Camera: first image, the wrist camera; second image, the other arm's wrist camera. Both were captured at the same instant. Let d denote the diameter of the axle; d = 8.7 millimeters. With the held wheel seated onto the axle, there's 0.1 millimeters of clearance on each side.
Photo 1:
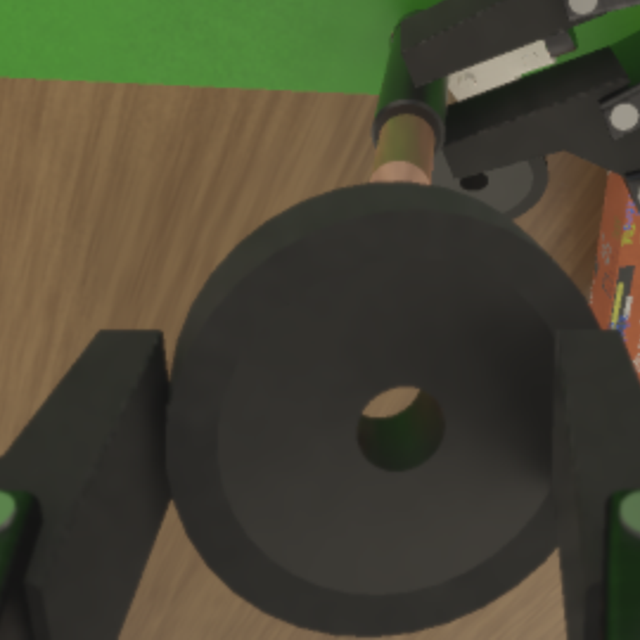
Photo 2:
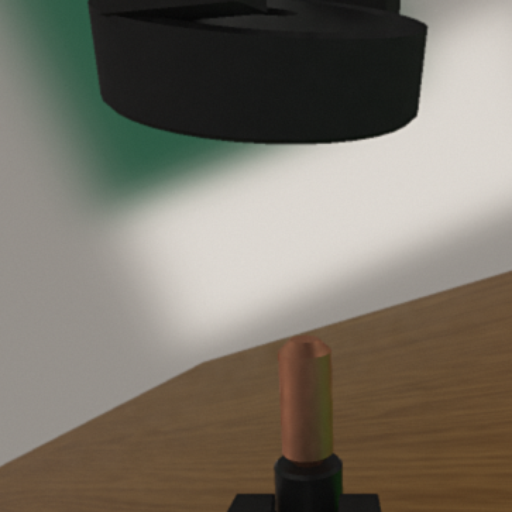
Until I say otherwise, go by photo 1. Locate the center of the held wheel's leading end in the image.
(382, 379)
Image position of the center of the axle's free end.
(398, 195)
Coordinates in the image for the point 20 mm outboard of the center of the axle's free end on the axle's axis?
(387, 266)
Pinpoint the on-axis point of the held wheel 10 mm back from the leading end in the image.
(397, 420)
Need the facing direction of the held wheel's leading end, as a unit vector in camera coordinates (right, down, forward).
[-0.24, -0.16, 0.96]
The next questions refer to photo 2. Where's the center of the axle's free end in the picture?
(304, 339)
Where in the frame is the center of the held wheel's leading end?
(265, 101)
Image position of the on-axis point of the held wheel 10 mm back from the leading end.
(265, 27)
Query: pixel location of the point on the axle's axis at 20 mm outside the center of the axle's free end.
(300, 213)
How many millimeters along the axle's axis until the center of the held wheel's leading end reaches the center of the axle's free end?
36.3 mm
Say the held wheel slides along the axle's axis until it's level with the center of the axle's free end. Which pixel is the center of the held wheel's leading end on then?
(276, 337)
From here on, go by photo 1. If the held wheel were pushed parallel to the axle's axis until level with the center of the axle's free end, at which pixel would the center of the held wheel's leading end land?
(403, 226)
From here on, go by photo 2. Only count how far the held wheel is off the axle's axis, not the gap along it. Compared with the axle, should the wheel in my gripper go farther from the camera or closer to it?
It should go closer to the camera.
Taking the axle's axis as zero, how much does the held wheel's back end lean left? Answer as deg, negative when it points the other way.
-2
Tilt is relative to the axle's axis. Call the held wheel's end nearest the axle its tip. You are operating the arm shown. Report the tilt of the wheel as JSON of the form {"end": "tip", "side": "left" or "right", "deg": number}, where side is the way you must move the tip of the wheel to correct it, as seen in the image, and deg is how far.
{"end": "tip", "side": "right", "deg": 2}
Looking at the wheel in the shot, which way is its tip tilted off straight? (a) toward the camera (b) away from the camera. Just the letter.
b
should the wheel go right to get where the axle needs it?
yes
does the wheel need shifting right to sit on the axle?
yes
